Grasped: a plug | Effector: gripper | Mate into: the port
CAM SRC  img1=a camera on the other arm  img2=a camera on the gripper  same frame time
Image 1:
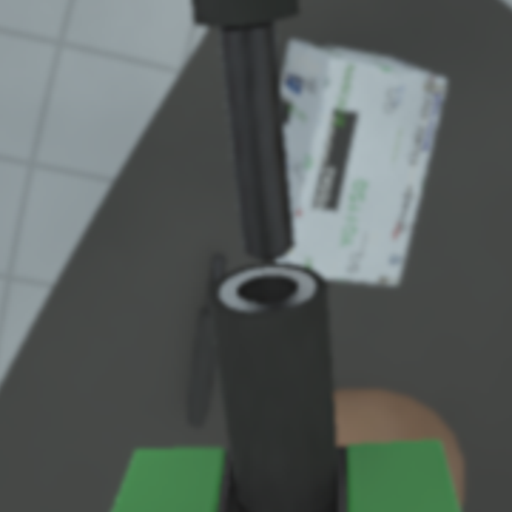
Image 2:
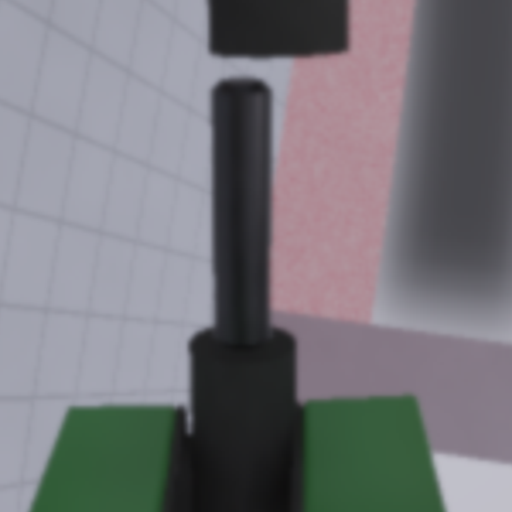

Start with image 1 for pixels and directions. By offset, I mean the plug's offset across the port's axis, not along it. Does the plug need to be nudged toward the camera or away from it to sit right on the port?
Toward it

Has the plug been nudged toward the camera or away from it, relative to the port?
Away from it

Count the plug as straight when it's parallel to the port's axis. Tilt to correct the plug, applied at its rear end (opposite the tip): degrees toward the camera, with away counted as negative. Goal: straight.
2°

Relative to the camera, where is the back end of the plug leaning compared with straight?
Away from the camera

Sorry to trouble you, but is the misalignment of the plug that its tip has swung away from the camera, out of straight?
No
